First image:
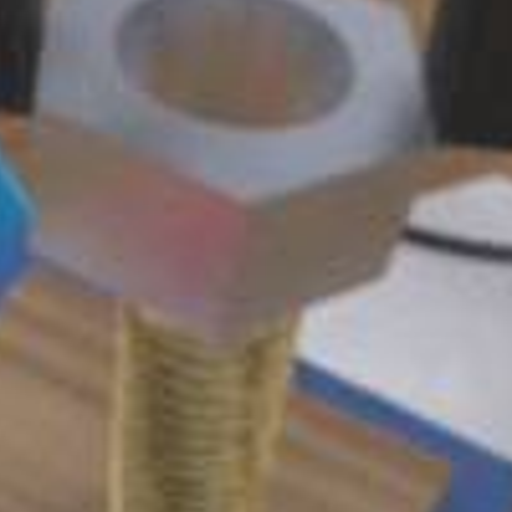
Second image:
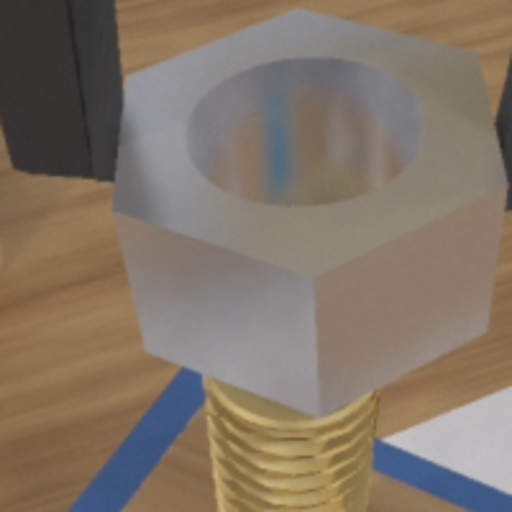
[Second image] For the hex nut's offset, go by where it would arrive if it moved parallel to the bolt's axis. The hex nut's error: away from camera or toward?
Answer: Away from the camera.
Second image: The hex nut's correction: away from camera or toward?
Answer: Toward the camera.
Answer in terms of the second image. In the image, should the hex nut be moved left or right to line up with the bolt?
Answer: Left
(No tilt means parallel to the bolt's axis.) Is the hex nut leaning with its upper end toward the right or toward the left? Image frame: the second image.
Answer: Its upper end is leaning toward the left.
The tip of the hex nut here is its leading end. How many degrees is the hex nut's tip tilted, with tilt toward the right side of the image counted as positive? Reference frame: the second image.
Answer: 3°
